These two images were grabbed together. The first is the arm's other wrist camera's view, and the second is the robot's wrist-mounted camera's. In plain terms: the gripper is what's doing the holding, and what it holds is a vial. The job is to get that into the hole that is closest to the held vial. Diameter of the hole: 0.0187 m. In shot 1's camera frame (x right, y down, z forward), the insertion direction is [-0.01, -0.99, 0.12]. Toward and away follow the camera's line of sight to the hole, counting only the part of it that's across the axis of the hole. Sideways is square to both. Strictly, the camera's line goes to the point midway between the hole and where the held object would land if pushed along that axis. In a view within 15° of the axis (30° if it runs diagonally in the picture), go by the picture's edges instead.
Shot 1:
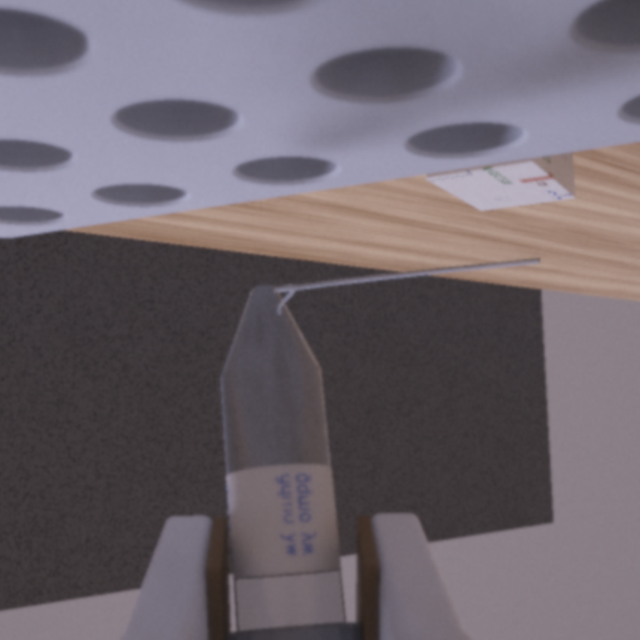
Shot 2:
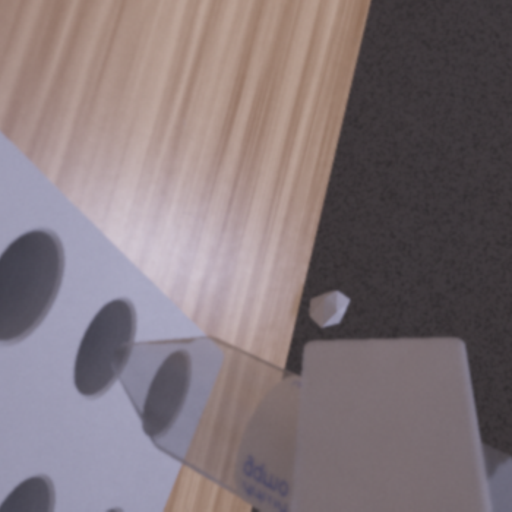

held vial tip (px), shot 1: (263, 289)
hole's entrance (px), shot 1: (286, 171)
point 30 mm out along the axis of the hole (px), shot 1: (289, 333)
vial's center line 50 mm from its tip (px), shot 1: (288, 585)
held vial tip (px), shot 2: (121, 356)
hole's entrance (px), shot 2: (25, 285)
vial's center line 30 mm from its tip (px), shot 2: (263, 431)
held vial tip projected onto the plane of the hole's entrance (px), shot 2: (13, 320)
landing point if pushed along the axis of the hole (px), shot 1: (262, 166)
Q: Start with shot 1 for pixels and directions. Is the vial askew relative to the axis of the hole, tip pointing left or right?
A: left
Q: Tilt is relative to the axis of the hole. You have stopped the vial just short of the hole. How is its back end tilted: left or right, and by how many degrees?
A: Right, 4°
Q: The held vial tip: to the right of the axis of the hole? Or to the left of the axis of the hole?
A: left
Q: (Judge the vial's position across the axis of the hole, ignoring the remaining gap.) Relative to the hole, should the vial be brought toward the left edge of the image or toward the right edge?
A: It should be brought toward the right edge.
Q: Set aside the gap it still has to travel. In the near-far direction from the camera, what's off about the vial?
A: It's too near the camera.
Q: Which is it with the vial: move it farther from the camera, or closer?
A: Move it farther from the camera, 3.8 mm.
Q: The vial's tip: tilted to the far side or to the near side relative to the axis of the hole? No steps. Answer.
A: far side
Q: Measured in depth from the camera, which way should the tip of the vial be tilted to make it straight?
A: Toward the camera
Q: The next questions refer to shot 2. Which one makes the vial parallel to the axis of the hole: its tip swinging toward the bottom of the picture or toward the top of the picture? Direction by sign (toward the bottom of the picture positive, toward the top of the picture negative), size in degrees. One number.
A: +7
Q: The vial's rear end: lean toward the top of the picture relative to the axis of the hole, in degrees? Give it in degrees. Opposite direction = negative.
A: -7
